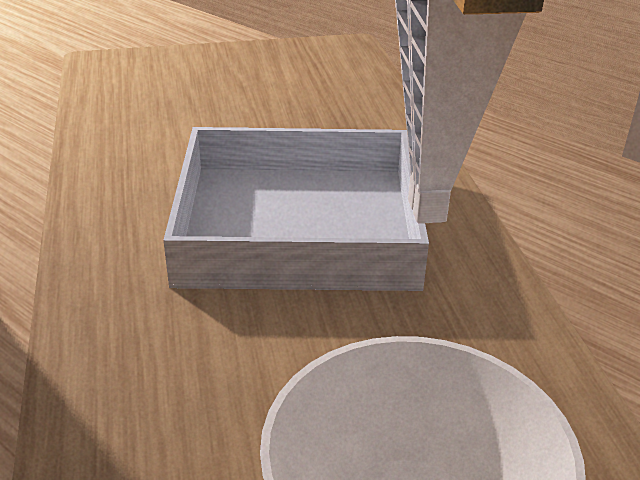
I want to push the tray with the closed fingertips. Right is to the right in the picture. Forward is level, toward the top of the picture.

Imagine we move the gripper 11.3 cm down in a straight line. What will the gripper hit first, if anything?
The bowl
